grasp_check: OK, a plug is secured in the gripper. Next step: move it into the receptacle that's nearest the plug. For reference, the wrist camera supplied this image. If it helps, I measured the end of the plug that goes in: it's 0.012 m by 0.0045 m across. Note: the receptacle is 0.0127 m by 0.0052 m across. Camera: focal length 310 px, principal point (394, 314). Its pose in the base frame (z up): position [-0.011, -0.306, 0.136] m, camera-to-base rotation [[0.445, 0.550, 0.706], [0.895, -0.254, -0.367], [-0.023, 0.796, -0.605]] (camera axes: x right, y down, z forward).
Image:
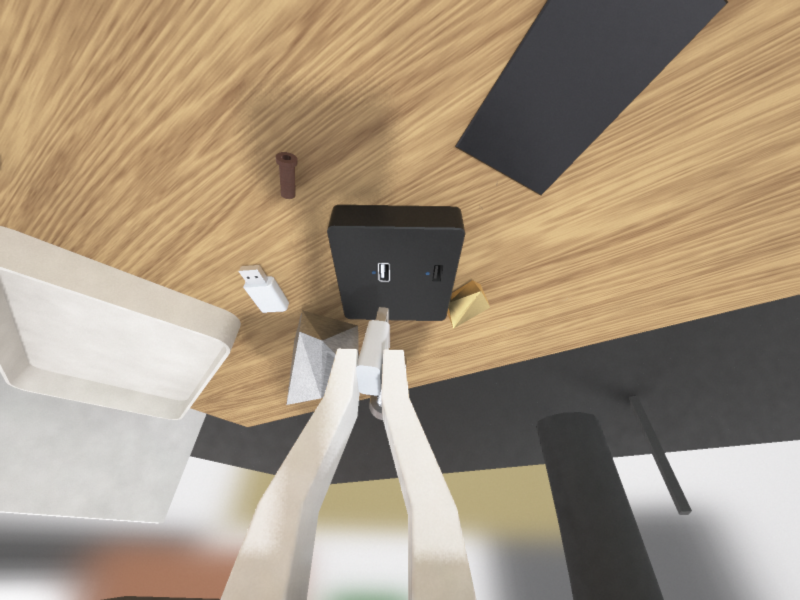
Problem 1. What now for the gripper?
Tilt the plug's rear end 7° to the right and 10° away from the viewer, pivoting on its tip. Shift the plug 1 mm to the left and 1 mm away from the viewer. Then push it straight in.
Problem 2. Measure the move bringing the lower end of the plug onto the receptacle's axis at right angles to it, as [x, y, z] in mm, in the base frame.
[0.6, -1.7, 0.0]
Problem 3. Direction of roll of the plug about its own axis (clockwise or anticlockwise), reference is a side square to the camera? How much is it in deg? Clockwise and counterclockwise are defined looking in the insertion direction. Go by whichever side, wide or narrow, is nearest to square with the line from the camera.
Anticlockwise, 10°
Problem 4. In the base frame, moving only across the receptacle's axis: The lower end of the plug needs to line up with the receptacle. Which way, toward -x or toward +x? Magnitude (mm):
+x, 1 mm
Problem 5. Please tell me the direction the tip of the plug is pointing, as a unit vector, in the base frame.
[0.20, 0.02, -0.98]
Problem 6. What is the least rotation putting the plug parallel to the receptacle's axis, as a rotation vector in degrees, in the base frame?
[-1, 12, 0]
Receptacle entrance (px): (384, 272)
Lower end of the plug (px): (383, 316)
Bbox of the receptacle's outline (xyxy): [378, 263, 389, 280]
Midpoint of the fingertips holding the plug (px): (371, 362)
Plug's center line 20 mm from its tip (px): (376, 348)
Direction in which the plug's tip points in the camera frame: [0.13, -0.67, 0.73]
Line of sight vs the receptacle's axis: 45°
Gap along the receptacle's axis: 31 mm
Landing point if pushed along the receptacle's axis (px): (386, 270)
